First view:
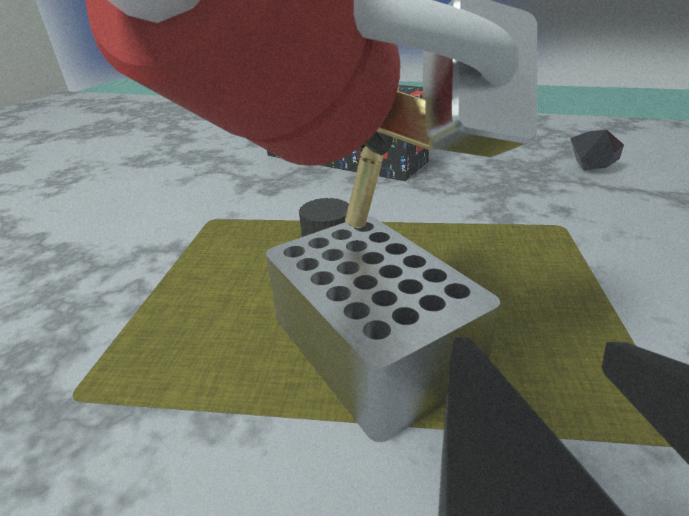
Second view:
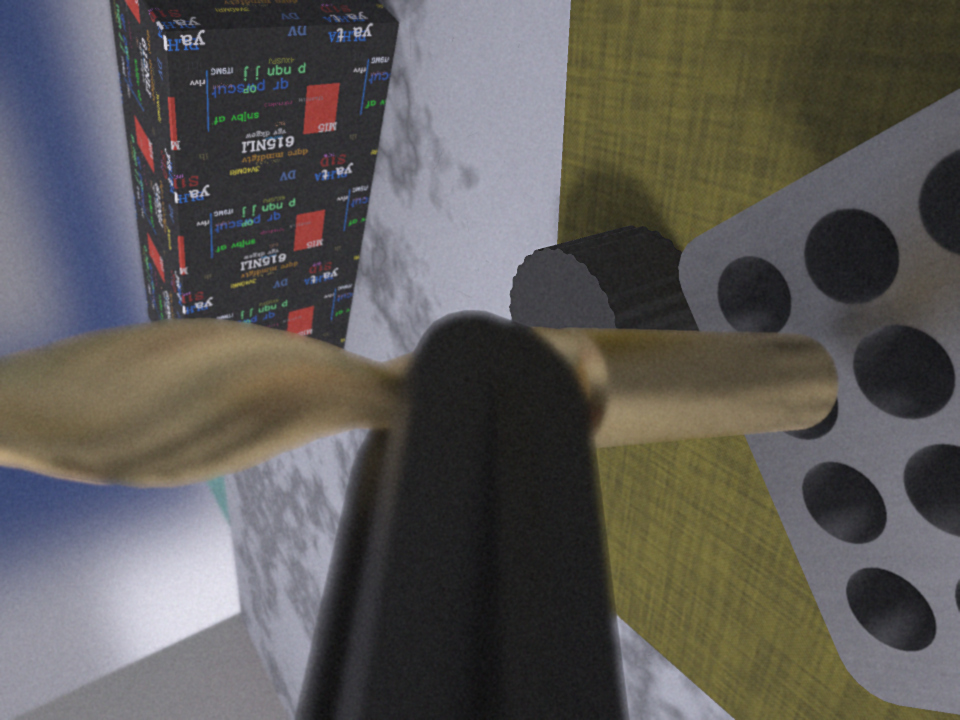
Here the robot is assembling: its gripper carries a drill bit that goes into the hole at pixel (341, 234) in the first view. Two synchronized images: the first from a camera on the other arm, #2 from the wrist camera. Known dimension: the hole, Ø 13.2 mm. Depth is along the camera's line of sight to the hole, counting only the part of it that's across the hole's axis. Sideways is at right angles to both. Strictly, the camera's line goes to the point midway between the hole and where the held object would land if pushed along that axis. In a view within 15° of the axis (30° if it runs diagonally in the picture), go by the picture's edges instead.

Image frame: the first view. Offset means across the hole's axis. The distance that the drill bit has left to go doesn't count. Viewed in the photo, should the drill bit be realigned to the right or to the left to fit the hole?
Left
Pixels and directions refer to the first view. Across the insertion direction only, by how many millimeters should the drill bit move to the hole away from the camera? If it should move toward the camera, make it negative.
+6 mm
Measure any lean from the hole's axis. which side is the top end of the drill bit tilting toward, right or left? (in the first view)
right
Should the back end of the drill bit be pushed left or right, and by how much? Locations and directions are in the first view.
Left, 15°
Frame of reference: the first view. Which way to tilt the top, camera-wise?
Toward the camera.
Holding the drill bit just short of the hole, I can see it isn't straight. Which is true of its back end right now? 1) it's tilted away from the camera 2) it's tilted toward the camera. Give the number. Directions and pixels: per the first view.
1
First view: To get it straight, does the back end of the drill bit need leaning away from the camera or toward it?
Toward the camera
